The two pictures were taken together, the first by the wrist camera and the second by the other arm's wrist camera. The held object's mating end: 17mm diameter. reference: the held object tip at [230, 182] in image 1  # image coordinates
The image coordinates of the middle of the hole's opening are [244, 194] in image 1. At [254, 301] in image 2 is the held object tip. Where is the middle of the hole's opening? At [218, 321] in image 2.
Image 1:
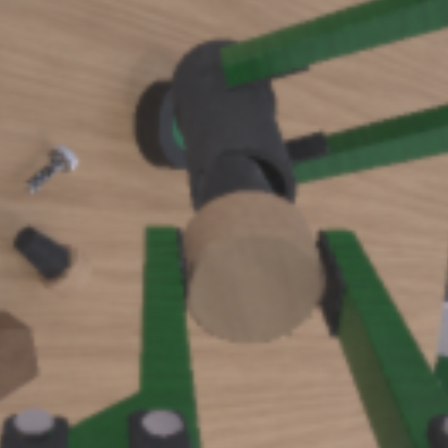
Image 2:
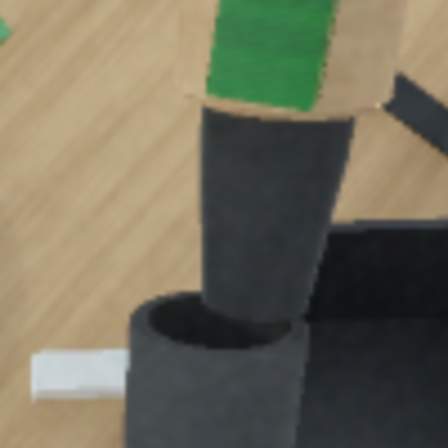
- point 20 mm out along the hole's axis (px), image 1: [256, 247]
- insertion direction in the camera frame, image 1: [-0.01, -0.54, 0.84]
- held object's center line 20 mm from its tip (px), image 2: [275, 133]
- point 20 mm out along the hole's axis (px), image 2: [234, 153]
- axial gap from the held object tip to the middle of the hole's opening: 1.8 mm
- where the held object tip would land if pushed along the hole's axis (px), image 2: [252, 315]
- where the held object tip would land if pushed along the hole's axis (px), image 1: [230, 178]

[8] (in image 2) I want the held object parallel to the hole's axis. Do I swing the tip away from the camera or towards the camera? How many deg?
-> 0 degrees

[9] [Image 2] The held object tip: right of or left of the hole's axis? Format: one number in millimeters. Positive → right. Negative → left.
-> 4.0

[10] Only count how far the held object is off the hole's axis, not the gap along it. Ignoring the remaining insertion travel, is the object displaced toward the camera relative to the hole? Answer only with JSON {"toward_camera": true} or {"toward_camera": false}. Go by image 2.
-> {"toward_camera": false}

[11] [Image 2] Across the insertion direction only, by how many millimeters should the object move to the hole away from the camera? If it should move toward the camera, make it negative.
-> -2.6 mm

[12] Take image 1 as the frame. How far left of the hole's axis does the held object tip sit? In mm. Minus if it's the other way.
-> 2.1
